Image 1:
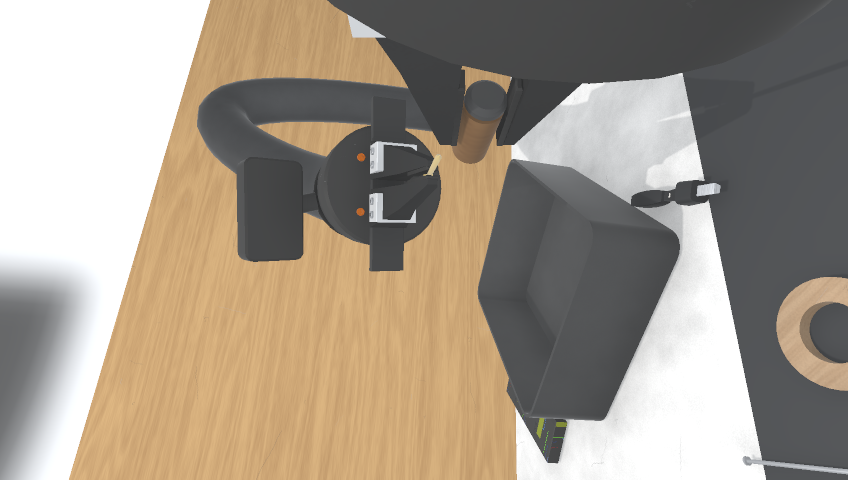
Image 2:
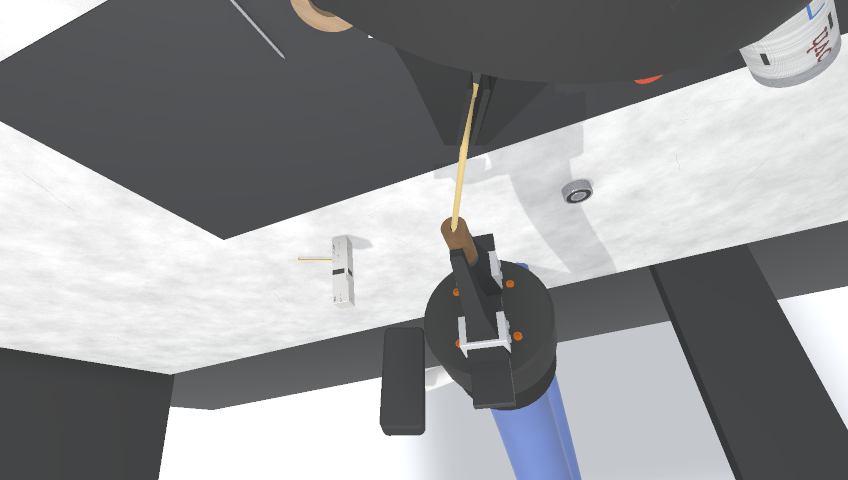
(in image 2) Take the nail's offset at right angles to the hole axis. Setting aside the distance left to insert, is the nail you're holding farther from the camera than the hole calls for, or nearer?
Nearer

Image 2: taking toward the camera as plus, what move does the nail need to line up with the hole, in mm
-9.2 mm

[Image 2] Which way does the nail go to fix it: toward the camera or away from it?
Away from the camera, 9.2 mm.

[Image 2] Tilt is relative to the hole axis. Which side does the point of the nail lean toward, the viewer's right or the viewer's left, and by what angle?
The viewer's left, 17°

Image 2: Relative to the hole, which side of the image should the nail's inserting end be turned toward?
Right

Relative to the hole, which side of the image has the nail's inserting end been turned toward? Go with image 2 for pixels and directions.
Left
